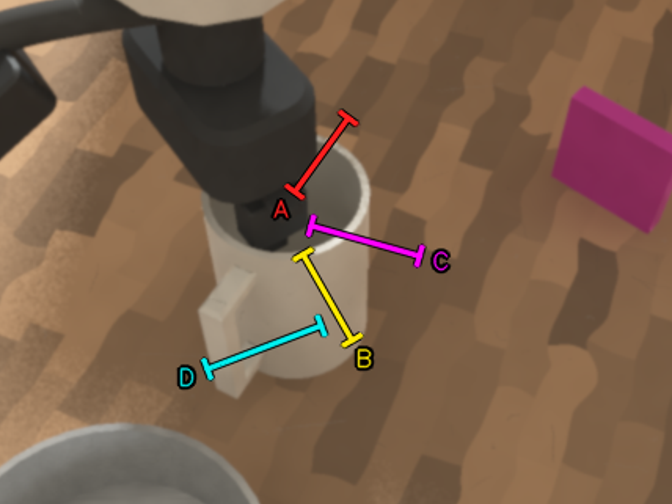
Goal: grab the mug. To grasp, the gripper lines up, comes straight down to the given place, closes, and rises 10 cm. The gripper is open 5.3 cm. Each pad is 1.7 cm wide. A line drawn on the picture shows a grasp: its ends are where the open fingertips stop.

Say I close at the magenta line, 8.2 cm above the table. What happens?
It's held firmly, and lifts cleanly.
